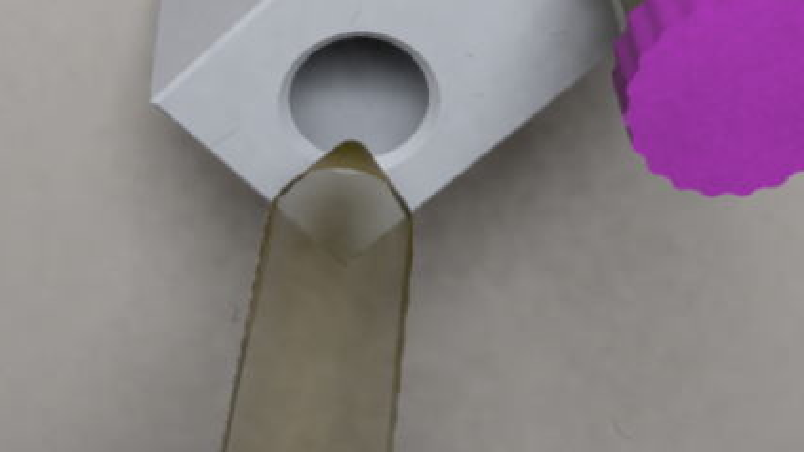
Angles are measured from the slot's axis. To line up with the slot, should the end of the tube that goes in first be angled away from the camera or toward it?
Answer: away
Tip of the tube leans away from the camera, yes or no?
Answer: No
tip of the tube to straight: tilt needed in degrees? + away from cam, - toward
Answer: +2°
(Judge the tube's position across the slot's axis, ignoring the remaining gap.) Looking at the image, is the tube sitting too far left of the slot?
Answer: Yes
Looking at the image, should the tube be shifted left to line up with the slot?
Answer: No
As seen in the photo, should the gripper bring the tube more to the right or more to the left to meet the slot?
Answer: It should bring it more to the right.
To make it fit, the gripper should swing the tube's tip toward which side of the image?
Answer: Left
